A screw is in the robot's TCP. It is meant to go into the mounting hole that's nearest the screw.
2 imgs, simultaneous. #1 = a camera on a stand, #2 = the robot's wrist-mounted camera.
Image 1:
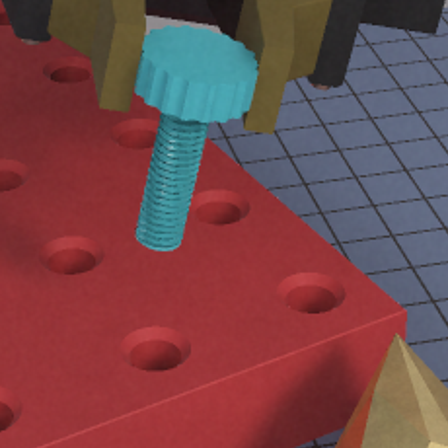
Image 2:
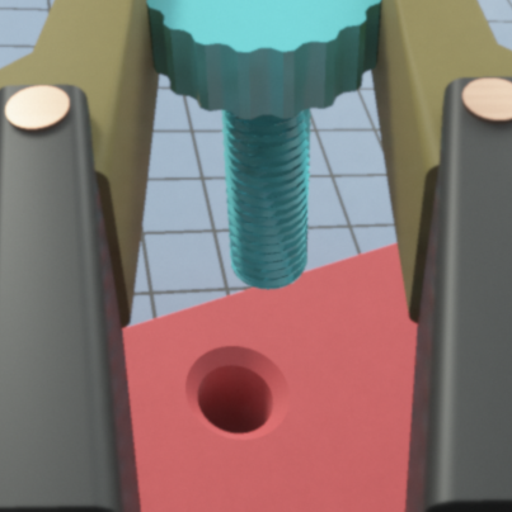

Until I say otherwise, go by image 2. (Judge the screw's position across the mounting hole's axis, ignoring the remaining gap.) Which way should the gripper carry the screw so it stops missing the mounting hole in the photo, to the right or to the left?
It should carry it to the right.
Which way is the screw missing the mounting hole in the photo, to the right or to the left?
It's missing it to the left.
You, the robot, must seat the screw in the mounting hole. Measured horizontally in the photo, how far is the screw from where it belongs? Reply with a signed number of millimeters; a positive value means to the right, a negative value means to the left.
-1.0 mm
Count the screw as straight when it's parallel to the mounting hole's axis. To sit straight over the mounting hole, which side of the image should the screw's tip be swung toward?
Left
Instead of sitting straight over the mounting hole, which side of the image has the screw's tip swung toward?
Right
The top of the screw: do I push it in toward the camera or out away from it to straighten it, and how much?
Out away from the camera, 3 degrees
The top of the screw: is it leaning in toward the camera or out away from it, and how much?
In toward the camera, 3 degrees
